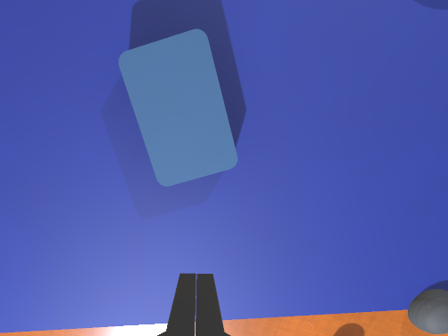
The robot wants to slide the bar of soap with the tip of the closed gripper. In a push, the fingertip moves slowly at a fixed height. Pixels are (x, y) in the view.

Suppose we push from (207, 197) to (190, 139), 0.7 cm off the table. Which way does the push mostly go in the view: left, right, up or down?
up

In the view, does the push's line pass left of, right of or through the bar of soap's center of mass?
Through it

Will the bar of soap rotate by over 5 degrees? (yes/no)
no
